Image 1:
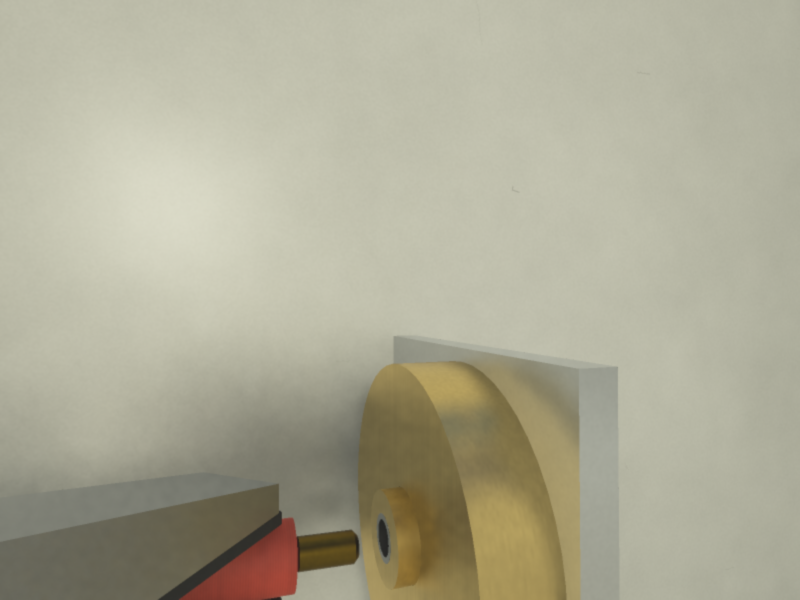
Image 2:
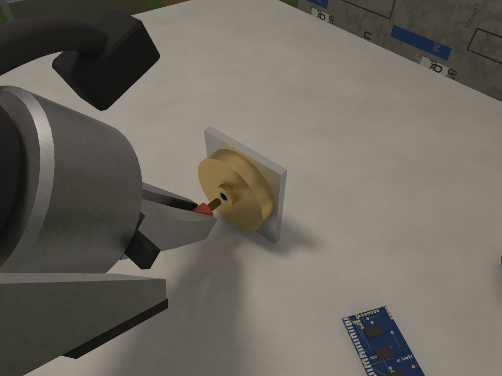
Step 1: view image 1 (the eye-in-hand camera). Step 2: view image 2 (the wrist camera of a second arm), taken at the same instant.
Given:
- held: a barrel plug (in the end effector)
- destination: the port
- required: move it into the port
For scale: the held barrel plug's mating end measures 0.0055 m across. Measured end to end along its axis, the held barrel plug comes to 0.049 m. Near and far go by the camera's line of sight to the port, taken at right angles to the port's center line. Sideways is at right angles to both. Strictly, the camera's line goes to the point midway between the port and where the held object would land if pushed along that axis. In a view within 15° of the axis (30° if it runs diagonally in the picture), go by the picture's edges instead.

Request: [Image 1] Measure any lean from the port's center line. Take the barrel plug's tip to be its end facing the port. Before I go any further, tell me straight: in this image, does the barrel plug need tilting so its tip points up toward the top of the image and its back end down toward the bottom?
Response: Yes

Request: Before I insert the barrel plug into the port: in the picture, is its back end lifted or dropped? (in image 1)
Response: Lifted

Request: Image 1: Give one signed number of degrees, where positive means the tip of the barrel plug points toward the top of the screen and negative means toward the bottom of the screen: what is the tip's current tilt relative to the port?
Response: -2
